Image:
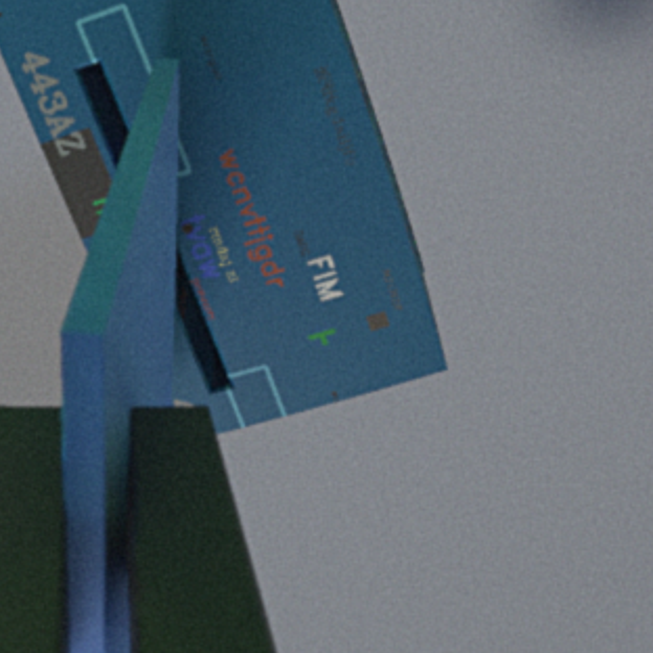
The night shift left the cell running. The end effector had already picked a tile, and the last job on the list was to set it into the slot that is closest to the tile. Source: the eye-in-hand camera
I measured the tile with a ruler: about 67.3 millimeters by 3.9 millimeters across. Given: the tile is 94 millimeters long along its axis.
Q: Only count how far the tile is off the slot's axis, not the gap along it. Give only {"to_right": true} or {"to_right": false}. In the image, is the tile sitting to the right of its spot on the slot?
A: {"to_right": true}
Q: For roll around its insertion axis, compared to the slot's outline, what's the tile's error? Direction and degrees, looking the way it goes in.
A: Clockwise 22°
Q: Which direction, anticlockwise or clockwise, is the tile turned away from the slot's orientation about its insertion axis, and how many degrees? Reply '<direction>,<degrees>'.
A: clockwise,22
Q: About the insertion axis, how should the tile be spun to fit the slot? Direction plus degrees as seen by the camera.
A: CCW 22°
